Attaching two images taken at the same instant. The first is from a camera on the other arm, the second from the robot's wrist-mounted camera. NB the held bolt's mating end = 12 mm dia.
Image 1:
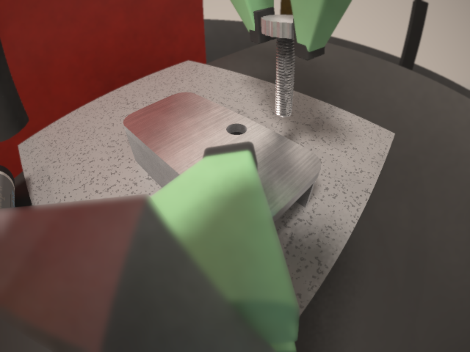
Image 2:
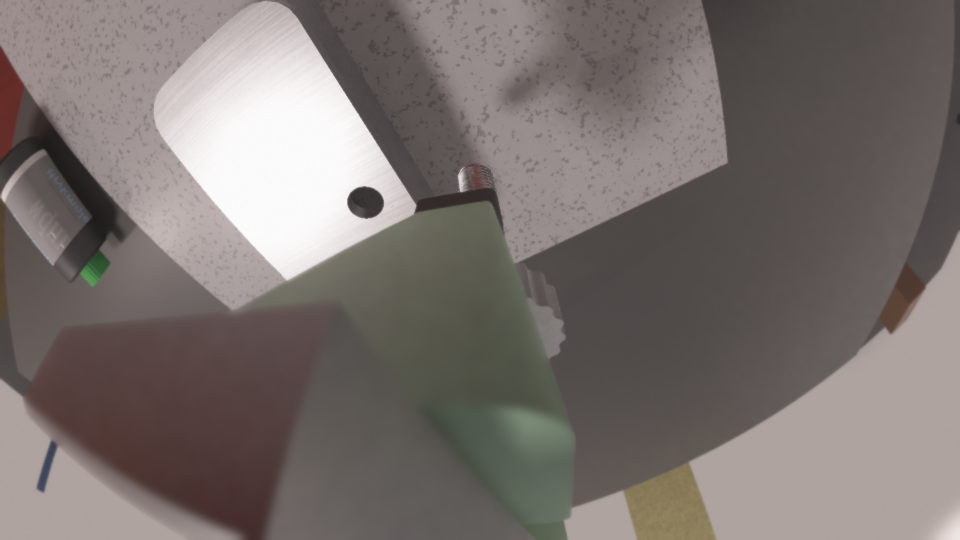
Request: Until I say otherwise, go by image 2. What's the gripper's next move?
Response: Tilt the held bolt's tail end 4.3° right, pivoting on its tip. Move the held bolt 36.8 mm left and 9.8 mm to the far side. Then push it straight in.
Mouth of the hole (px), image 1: [236, 129]
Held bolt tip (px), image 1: [283, 113]
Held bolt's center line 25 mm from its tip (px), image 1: [285, 80]
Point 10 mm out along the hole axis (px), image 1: [236, 115]
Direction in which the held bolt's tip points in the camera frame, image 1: [0.07, 0.68, 0.73]
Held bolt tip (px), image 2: [476, 177]
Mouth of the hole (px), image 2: [365, 202]
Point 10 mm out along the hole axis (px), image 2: [361, 219]
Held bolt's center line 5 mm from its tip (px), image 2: [477, 185]
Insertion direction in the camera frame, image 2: [-0.12, -0.66, 0.74]
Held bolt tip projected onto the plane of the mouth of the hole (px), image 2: [476, 177]
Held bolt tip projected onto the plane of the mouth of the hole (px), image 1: [283, 113]

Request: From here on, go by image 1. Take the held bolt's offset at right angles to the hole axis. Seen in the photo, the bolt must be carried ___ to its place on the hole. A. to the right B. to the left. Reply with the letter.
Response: B

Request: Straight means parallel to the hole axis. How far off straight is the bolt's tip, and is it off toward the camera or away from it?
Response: 3.0°, away from the camera

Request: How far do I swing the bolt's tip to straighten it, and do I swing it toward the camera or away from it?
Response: 3.0°, toward the camera

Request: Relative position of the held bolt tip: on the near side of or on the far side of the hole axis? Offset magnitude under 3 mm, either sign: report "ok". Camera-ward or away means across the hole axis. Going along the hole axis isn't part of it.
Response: Far side

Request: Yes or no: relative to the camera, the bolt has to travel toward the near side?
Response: Yes
